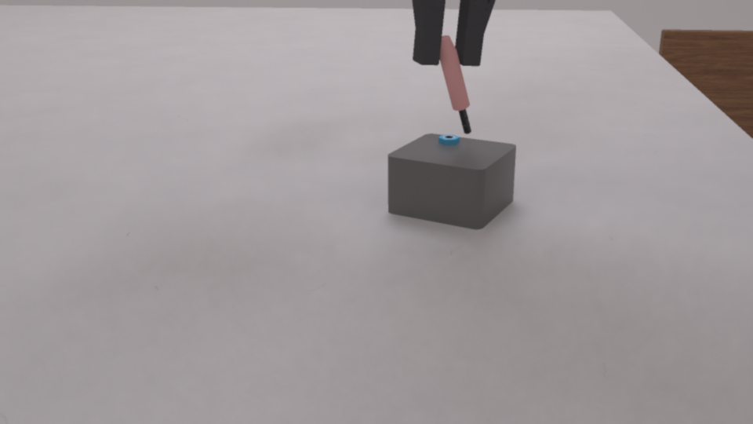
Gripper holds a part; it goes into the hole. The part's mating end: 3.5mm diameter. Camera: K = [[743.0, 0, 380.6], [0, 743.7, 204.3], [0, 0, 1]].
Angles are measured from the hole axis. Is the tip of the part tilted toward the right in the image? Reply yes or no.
yes
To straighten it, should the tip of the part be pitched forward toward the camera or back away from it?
The tip should be pitched forward toward the camera.
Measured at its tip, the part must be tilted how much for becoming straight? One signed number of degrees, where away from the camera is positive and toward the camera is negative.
-14.9°
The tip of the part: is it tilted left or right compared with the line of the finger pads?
Right
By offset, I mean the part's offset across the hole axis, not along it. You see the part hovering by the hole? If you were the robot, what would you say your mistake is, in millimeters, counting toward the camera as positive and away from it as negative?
+4.8 mm
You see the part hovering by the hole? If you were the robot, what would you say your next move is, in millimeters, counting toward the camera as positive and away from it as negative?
-4.8 mm
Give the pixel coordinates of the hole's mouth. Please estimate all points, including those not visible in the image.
(449, 137)
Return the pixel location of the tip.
(467, 132)
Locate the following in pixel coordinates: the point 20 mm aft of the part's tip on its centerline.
(458, 94)
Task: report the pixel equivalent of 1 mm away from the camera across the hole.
0.6
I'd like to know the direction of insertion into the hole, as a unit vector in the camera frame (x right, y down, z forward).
[0.01, 0.94, 0.35]
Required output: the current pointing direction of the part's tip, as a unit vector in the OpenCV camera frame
[0.28, 0.80, 0.53]
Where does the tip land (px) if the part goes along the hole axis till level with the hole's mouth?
(467, 140)
